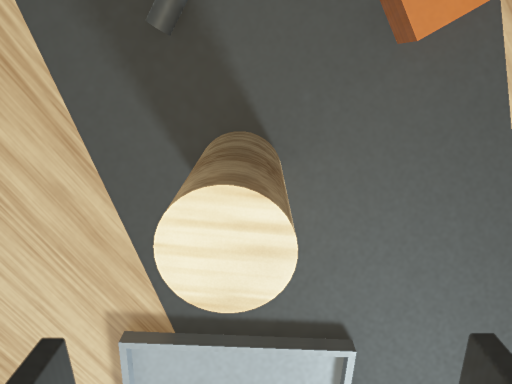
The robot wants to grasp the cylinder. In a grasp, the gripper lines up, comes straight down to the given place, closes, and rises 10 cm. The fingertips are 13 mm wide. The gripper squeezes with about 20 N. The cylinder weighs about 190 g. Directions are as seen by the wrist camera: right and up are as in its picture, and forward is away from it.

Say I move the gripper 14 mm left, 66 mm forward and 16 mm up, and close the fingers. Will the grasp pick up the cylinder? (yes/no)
yes
